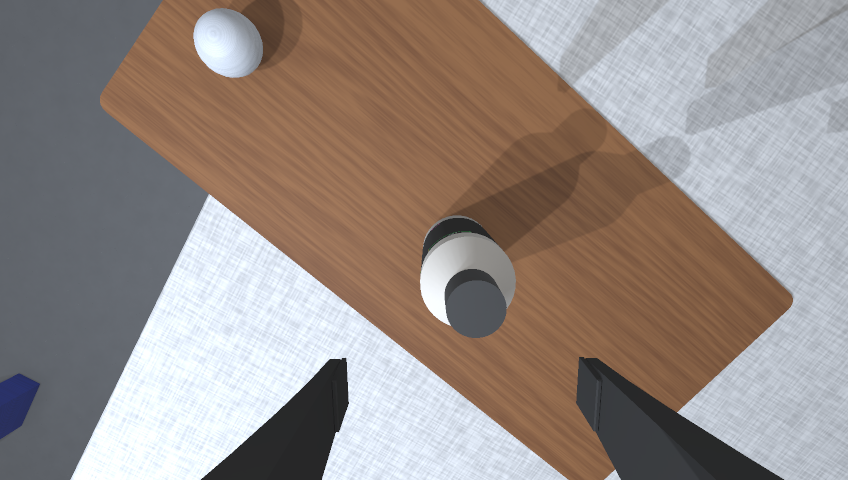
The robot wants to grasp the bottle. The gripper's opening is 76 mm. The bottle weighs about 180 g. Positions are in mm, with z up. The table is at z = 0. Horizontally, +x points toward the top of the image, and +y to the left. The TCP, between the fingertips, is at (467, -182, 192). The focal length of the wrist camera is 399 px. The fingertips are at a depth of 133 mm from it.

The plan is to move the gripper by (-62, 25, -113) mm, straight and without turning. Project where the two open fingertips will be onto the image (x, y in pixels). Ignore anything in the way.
(347, 376) and (466, 375)

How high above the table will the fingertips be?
79 mm

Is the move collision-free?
Yes.

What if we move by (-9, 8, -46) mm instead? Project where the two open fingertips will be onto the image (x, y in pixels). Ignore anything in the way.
(350, 345) and (520, 345)
